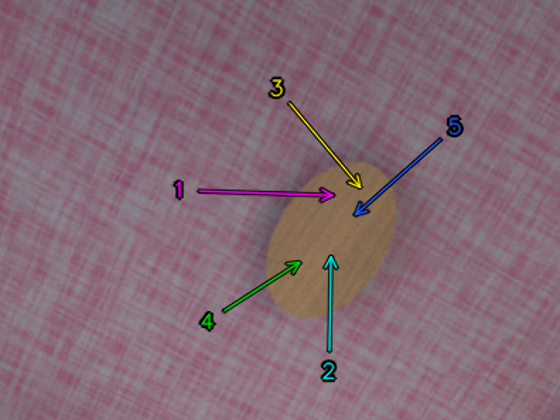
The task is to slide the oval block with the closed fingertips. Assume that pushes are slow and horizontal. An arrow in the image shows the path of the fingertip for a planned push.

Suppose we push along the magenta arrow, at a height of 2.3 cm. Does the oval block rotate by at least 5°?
Yes
